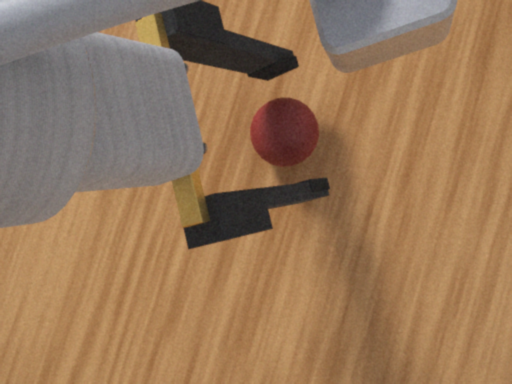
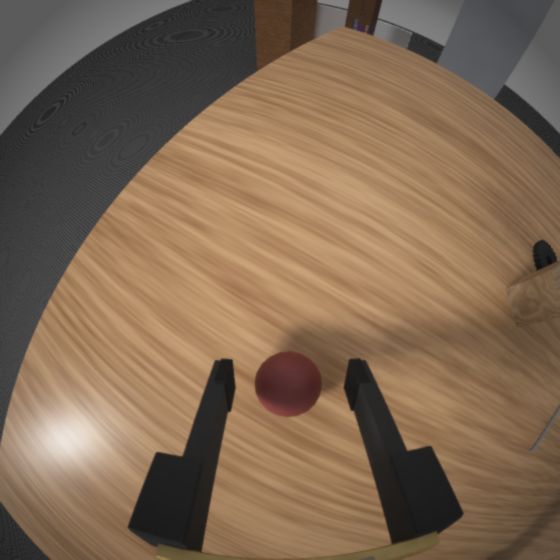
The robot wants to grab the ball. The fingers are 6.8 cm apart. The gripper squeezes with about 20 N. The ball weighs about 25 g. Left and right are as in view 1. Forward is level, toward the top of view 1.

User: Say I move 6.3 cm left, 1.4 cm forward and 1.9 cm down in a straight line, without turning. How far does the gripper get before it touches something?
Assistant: All the way
